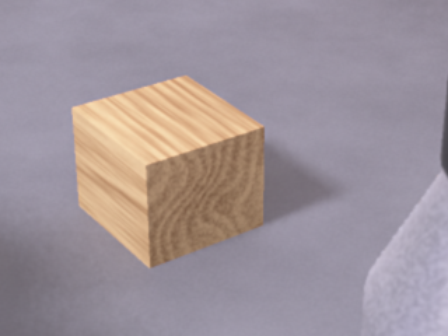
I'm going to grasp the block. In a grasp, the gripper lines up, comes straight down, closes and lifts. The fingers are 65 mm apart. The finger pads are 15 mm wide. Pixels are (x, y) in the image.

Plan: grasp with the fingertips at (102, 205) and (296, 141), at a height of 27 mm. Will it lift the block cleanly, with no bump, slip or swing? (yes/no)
yes
